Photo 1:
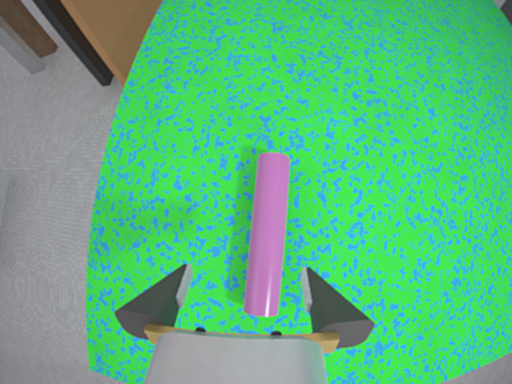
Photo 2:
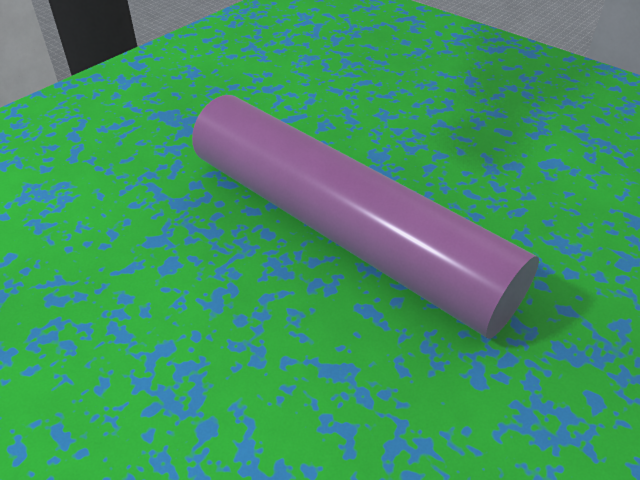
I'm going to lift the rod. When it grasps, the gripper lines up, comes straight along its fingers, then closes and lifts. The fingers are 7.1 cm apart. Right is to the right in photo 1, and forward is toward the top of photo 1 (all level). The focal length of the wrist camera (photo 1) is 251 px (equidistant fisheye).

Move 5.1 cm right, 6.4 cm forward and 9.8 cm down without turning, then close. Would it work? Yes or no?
No

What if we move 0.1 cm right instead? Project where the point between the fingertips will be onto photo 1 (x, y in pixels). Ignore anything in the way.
(247, 271)
